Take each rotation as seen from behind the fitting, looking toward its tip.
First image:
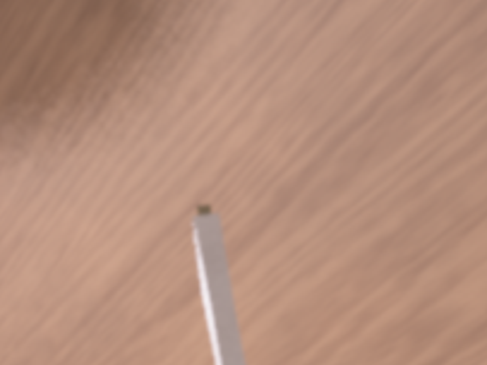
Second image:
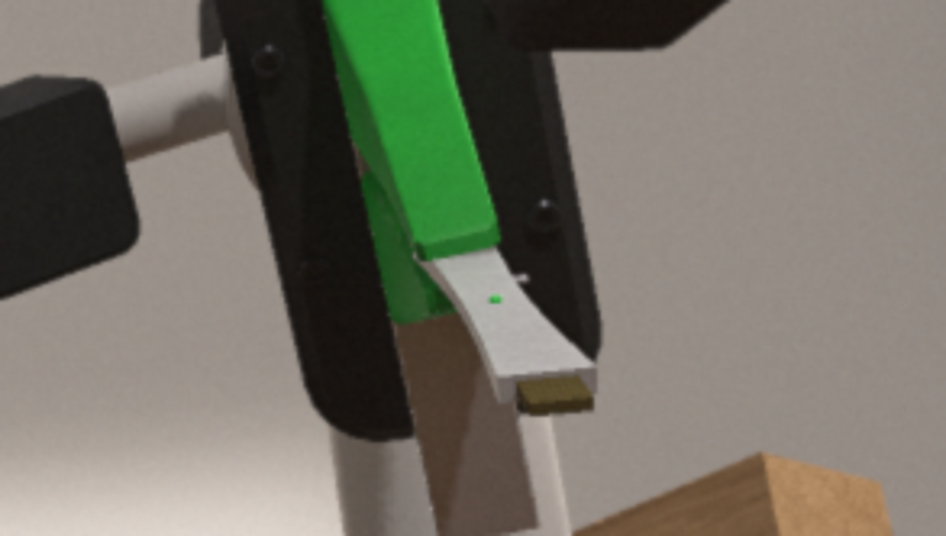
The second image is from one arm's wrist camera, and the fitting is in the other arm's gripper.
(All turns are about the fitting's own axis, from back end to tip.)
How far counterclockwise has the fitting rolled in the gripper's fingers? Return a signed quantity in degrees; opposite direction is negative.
8
